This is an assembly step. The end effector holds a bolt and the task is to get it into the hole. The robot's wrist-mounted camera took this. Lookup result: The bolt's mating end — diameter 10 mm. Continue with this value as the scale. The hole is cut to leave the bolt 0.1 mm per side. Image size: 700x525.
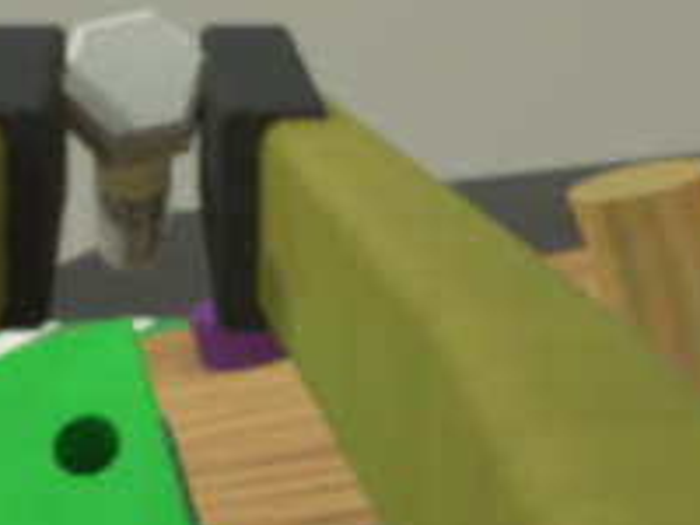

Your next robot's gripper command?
Swing the bolt's rear end 4° left and 21° away from the camera, pivoting on its tip. Move the bolt 13.5 mm left and 5.4 mm toward the camera. Then push it straight in.
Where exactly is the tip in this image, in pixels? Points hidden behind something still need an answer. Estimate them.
(132, 239)
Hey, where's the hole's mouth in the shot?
(87, 445)
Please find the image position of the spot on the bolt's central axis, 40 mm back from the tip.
(132, 103)
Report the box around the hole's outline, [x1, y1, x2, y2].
[52, 414, 121, 476]
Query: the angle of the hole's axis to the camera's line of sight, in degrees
36°
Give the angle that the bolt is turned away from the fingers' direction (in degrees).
43°
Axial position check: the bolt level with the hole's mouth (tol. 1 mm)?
No
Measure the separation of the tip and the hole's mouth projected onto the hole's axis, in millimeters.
32.8 mm
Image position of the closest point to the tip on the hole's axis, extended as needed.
(43, 296)
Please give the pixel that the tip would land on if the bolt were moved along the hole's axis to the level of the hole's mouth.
(167, 388)
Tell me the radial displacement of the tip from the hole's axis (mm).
14.6 mm
